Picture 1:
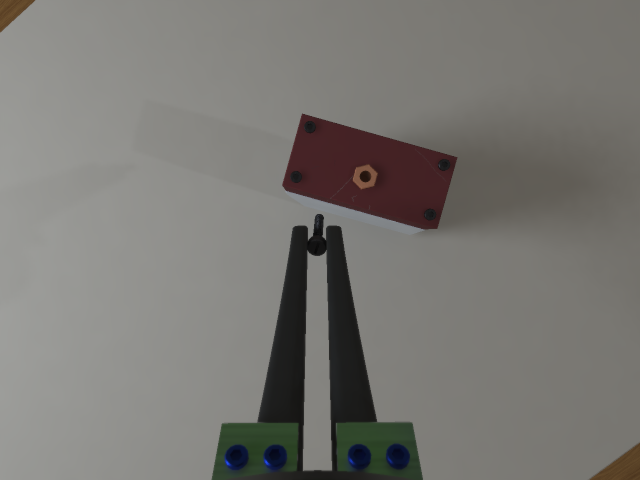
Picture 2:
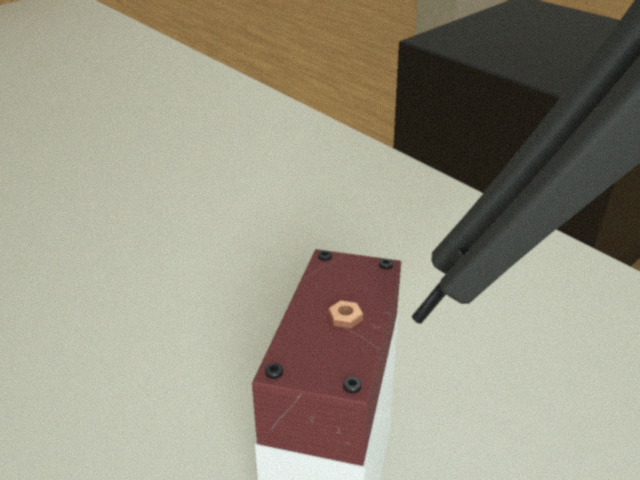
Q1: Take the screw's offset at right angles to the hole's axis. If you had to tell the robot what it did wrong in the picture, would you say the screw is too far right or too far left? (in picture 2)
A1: I'd say it's too far right.
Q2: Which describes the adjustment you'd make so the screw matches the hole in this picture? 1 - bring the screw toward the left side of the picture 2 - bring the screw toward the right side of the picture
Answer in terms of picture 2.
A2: 1
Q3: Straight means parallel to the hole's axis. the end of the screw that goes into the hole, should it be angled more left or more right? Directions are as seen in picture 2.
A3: right
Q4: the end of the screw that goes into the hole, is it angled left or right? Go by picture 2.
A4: left
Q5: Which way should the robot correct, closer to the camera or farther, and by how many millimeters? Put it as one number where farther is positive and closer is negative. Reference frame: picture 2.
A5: +18.5 mm
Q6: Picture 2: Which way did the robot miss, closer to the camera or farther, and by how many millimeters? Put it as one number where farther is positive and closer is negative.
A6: -18.5 mm
